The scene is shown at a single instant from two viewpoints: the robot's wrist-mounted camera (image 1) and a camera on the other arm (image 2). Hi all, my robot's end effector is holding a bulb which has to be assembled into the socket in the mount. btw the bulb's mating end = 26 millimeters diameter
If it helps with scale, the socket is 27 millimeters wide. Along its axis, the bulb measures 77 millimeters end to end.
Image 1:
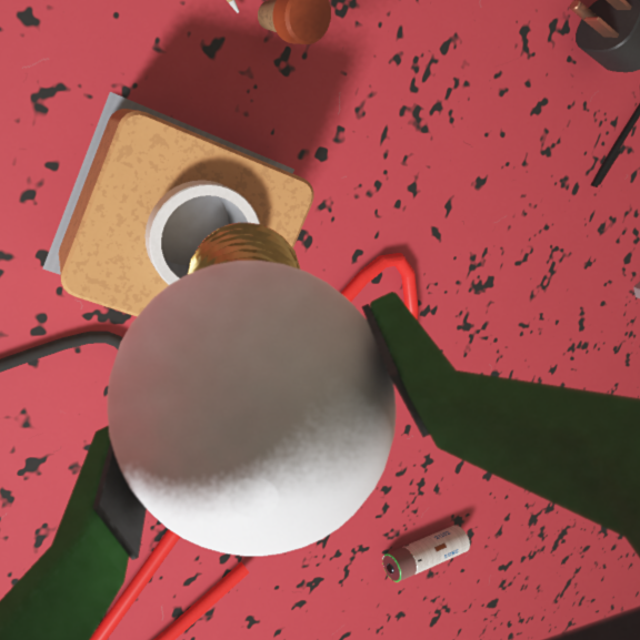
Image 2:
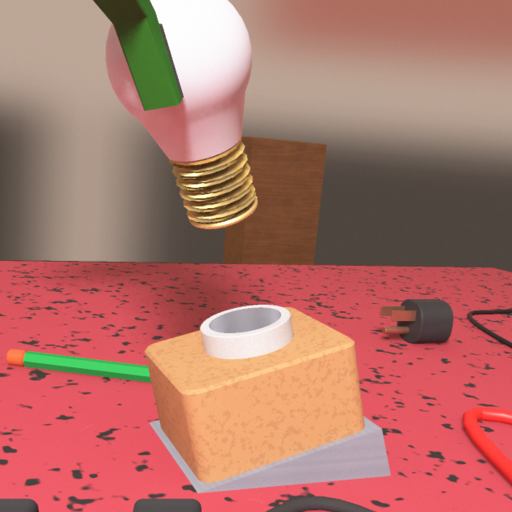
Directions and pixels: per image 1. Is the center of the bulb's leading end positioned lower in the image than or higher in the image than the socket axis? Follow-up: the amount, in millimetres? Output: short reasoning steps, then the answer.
Leading end at (244, 271), socket at (206, 241)
Gap along the axis ≈ 40.5 mm
Pushed straight in, it lands at (205, 237)
Its miss has a component of 3.7 px up in the image
Scale that way ≈ 3.36 px/mm
Offset = 3.7 / 3.36 = 1.1 mm
Answer: Higher, 1.1 mm

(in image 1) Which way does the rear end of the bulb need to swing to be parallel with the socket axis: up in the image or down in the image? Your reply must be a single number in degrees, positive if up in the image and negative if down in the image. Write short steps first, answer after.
Leading end at (244, 271)
50 mm back along its center line: (249, 385)
If it were straight, that would be at (328, 345)
The difference has a component of 39.0 px down in the image
At about 5.64 px/mm, that's 39.0 / 5.64 = 6.9 mm
Its rear end leans asin(6.9 / 50) = 8° that way, so its leading end points up in the image
Answer: 8

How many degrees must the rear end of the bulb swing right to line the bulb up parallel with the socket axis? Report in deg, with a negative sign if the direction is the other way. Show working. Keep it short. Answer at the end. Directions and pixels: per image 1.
Leading end at (244, 271)
50 mm back along its center line: (249, 385)
If it were straight, that would be at (328, 345)
The difference has a component of 73.9 px left
At about 5.72 px/mm, that's 73.9 / 5.72 = 12.9 mm
Its rear end leans asin(12.9 / 50) = 15° that way, so its leading end points right
Answer: 15
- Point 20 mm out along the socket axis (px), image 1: (224, 256)
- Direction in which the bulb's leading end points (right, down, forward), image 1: [0.03, -0.35, 0.94]
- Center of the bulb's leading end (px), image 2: (223, 211)
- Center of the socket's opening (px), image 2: (244, 319)
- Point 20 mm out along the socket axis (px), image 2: (236, 267)
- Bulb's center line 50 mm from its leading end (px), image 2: (183, 73)
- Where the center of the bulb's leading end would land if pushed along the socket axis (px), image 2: (242, 319)
